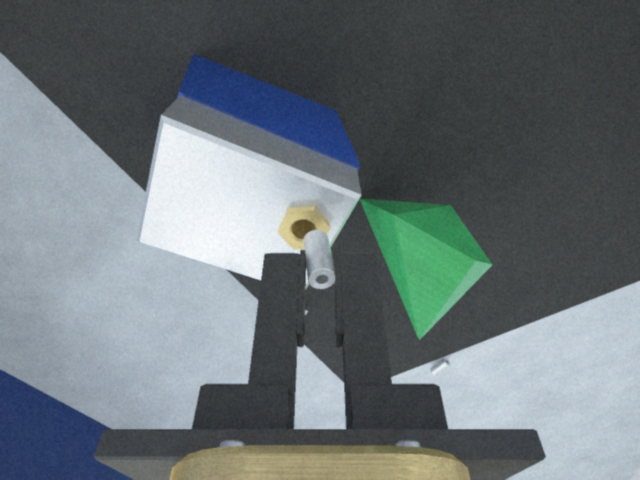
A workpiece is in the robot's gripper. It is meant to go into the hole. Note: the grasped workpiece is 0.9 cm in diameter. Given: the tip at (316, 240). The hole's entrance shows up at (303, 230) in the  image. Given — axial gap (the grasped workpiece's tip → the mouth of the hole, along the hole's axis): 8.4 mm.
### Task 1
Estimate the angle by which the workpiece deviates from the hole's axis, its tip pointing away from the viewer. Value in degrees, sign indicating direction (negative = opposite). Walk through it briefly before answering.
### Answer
If it were straight, the workpiece would be seen about 37° from end-on
It's seen about 39° from end-on
Its back end leans 39 - 37 = 2° away from the viewer, so its tip points toward the viewer
Answer: -2
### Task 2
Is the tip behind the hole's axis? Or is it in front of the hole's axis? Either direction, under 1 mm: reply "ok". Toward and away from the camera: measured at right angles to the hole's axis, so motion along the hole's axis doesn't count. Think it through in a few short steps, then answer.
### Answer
Tip at (316, 240), hole at (303, 230)
Gap along the axis ≈ 8.4 mm
Pushed straight in, it lands at (316, 226)
Its miss has a component of 4.7 px toward the viewer
Scale that way ≈ 2.17 px/mm
Offset = 4.7 / 2.17 = 2.2 mm
Answer: in front
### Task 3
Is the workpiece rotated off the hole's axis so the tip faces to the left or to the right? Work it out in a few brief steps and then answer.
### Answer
Tip at (316, 240)
10 mm back along its center line: (318, 258)
If it were straight, that would be at (315, 258)
The difference has a component of 3.2 px to the right
At about 2.98 px/mm, that's 3.2 / 2.98 = 1.1 mm
Its back end leans asin(1.1 / 10) = 6° that way, so its tip points to the left
Answer: left
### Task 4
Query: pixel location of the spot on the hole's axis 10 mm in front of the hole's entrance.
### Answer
(302, 247)
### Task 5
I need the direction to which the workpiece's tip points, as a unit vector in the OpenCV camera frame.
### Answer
[-0.10, -0.63, 0.77]
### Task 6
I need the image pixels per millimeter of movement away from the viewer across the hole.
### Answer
2.2
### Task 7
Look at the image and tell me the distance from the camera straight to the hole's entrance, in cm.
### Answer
14.4 cm
